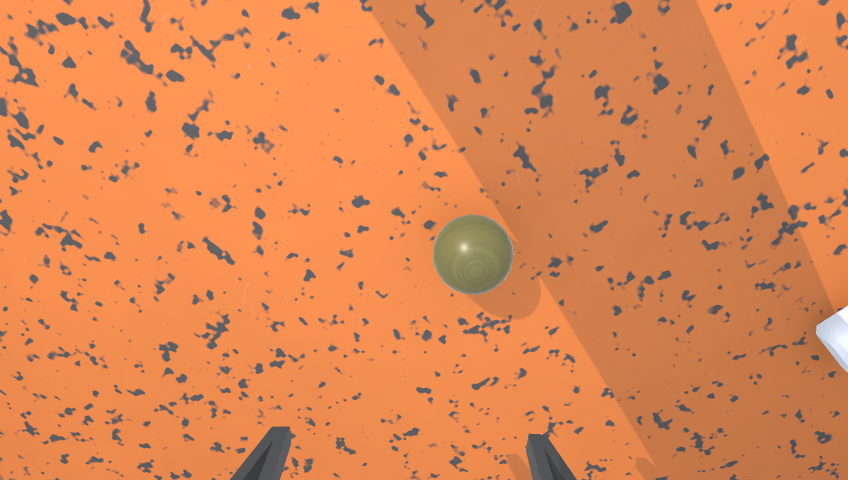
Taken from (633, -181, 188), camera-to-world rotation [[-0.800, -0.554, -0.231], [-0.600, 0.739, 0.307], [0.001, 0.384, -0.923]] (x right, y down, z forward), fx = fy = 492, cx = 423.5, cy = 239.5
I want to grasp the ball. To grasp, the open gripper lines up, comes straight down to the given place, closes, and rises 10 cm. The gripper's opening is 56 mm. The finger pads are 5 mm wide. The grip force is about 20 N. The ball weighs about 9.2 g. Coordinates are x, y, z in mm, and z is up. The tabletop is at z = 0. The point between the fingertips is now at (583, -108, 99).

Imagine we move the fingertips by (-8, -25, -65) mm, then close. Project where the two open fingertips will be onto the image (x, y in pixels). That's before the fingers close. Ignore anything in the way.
(395, 260) and (556, 266)

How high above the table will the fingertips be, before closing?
34 mm

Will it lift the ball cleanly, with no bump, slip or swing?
No.
